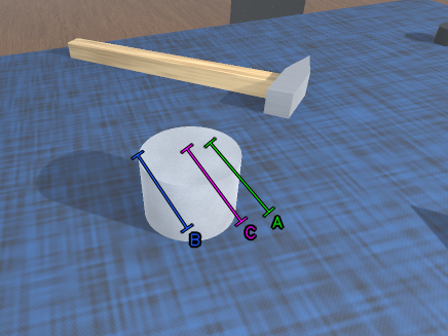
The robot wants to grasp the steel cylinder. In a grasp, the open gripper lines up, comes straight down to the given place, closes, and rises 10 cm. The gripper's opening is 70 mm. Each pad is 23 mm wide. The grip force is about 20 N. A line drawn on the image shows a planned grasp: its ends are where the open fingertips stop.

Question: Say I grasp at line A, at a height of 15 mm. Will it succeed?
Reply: No.
